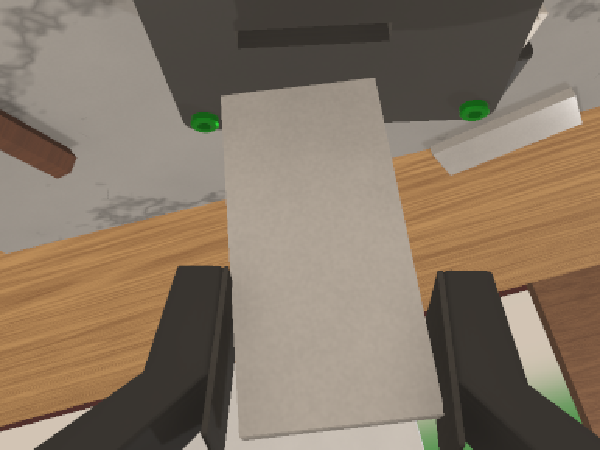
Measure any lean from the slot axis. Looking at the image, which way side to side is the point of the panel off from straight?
Left
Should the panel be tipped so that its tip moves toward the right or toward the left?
Its tip should move toward the right.
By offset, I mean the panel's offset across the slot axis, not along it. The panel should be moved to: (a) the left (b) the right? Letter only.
b
